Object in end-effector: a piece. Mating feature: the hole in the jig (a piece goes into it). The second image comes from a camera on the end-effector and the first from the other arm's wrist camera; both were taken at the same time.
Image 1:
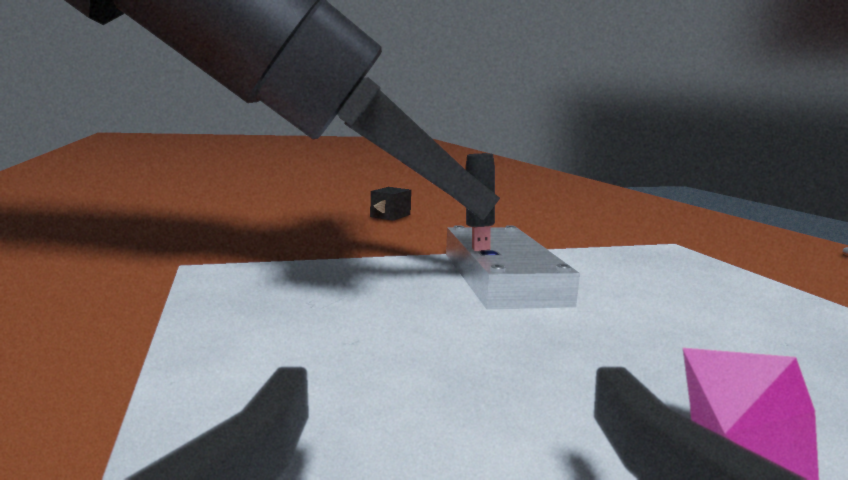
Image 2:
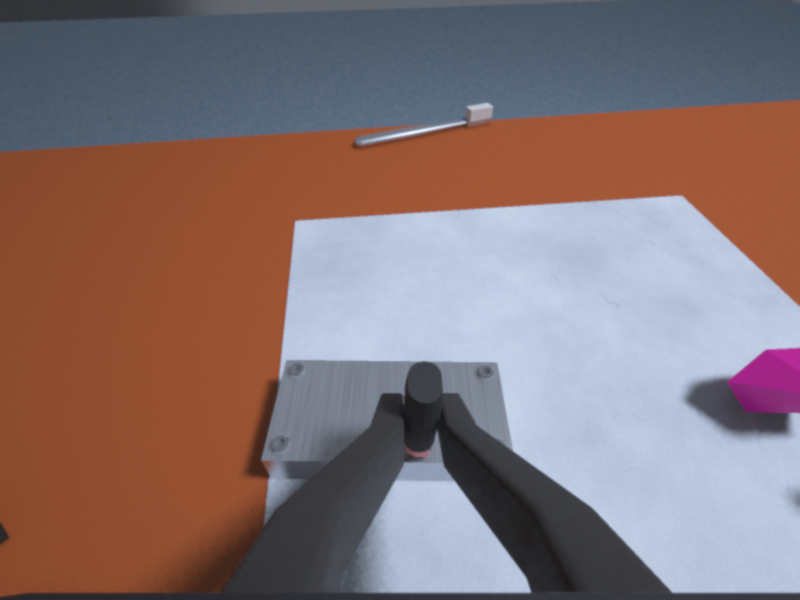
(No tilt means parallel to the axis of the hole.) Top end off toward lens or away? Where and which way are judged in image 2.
toward

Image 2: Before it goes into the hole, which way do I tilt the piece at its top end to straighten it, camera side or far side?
Far side

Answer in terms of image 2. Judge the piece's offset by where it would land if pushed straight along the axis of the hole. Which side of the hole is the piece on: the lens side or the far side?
the lens side

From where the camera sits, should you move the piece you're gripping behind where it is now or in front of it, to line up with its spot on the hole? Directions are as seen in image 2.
Behind
